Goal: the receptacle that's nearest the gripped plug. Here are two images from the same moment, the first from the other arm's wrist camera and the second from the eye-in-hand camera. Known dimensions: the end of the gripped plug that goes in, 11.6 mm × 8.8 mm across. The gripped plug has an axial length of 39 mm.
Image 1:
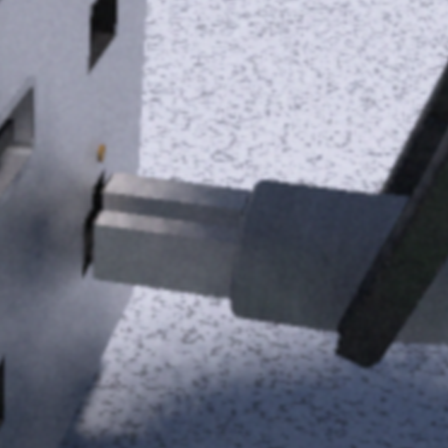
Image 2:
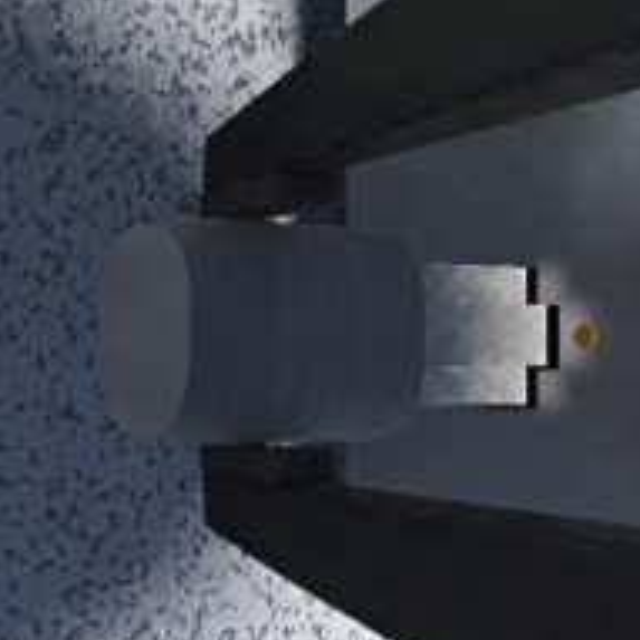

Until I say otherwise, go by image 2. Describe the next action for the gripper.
It's lined up and straight, so slide it straight in.
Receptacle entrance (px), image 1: [97, 225]
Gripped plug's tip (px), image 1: [105, 227]
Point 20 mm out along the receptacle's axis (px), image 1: [282, 251]
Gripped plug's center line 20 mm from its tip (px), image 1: [291, 253]
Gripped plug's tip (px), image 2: [496, 336]
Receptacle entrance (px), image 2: [504, 338]
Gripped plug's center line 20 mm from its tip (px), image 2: [328, 333]
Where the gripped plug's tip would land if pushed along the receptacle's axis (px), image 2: [504, 336]
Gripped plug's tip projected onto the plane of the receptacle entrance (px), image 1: [96, 226]
